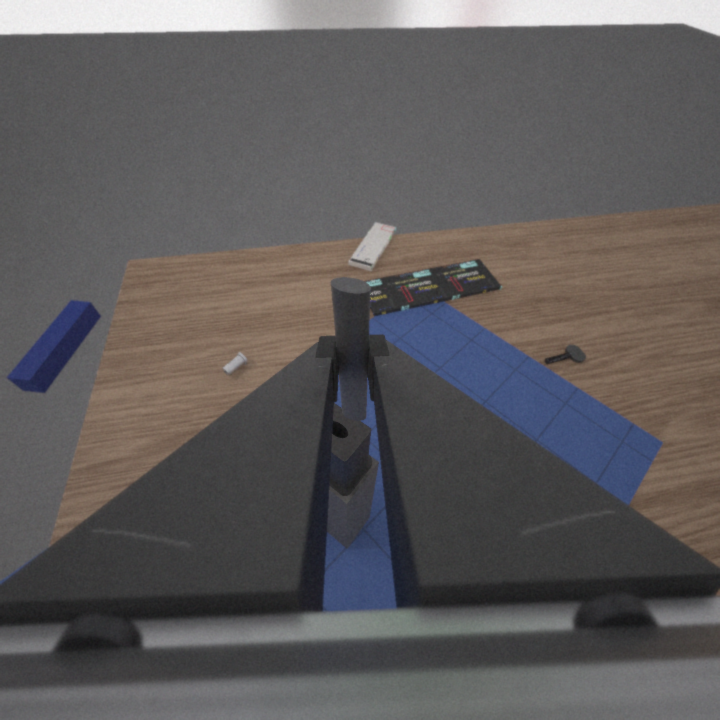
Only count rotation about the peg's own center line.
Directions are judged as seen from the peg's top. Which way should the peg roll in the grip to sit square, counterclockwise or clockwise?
counterclockwise
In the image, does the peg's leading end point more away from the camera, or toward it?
away
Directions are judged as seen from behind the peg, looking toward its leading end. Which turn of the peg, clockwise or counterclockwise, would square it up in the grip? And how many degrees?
16 degrees counterclockwise
